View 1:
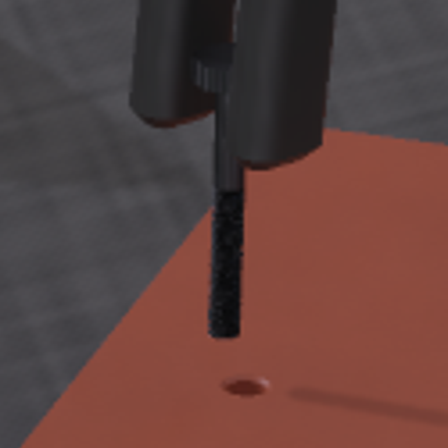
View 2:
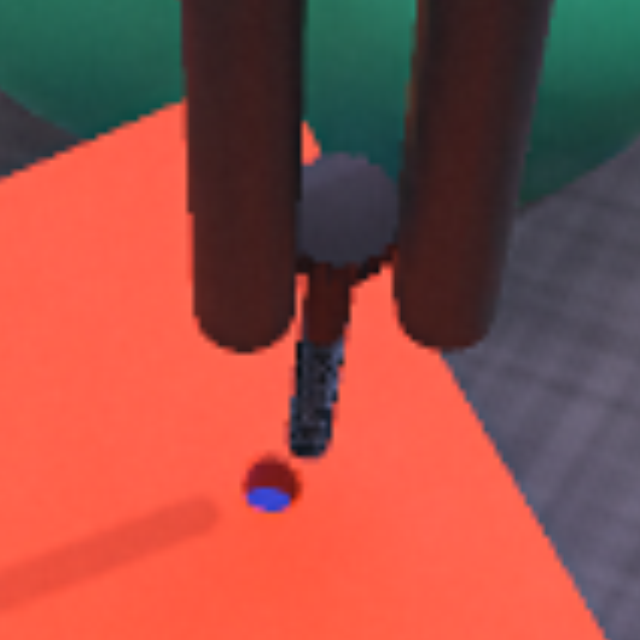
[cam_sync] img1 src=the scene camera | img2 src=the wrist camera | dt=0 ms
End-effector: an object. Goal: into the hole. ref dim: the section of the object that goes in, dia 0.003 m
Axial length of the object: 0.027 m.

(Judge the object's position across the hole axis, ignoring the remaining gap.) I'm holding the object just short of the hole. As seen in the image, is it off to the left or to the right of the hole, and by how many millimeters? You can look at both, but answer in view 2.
To the right, 2.1 mm
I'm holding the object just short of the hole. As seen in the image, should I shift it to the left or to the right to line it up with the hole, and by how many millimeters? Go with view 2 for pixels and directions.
To the left, 2.1 mm
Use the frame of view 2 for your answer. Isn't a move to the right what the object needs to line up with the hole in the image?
No
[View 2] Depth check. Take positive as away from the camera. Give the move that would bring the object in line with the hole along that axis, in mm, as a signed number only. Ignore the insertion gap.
-1.0
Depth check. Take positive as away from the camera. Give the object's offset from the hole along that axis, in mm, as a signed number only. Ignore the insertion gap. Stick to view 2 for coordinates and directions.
+1.0
